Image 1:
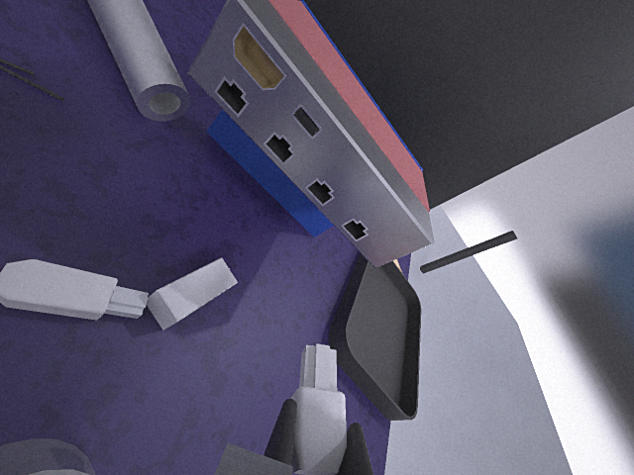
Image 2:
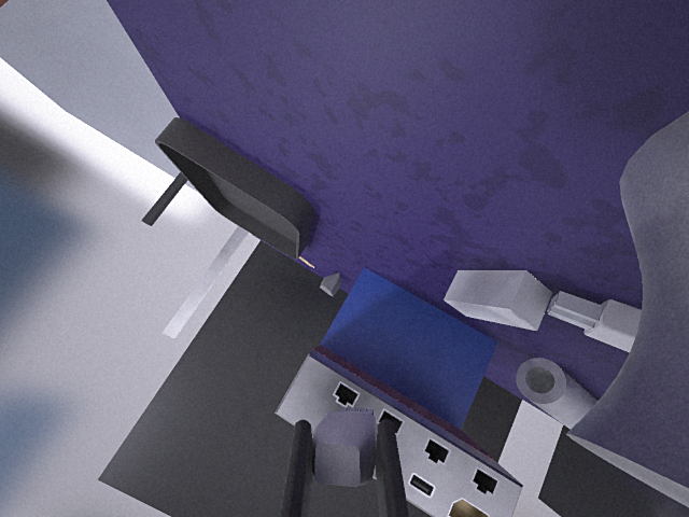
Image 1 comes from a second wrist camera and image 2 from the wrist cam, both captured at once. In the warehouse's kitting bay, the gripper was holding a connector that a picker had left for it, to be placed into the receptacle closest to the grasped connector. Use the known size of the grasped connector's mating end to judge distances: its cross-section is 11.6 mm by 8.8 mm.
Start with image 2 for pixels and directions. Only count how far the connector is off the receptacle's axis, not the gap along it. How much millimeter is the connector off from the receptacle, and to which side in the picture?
4 mm to the right

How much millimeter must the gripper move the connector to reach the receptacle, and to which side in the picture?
4 mm to the left

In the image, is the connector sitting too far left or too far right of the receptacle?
Right

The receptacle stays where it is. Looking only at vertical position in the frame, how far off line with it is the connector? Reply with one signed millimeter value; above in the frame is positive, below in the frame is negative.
+6 mm

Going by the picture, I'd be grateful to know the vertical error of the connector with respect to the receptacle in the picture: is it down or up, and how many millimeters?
Up, 6 mm

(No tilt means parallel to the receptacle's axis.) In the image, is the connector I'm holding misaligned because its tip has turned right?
Yes

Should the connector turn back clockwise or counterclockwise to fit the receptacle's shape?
clockwise

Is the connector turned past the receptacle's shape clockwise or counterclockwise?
counterclockwise
